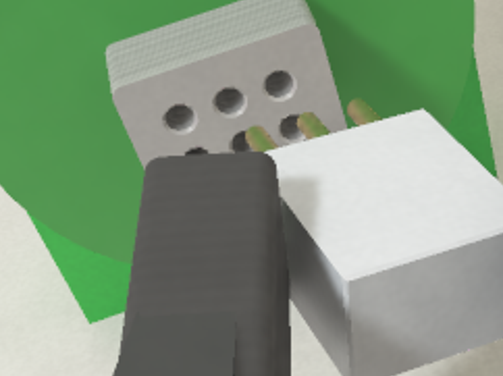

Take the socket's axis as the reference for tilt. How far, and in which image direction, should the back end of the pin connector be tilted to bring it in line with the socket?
11.0° to the left
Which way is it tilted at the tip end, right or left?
left
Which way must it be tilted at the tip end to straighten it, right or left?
right
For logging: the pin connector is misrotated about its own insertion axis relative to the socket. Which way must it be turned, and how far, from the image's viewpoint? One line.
counterclockwise 10.9 degrees
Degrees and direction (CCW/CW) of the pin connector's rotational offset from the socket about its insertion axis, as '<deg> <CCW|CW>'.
10.9 CW
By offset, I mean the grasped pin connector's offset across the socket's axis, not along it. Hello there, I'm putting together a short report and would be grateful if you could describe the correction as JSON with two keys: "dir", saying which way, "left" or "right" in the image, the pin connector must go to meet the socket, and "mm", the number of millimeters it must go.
{"dir": "left", "mm": 5.8}
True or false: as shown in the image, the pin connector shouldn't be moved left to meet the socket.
False
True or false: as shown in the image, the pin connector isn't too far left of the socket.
True
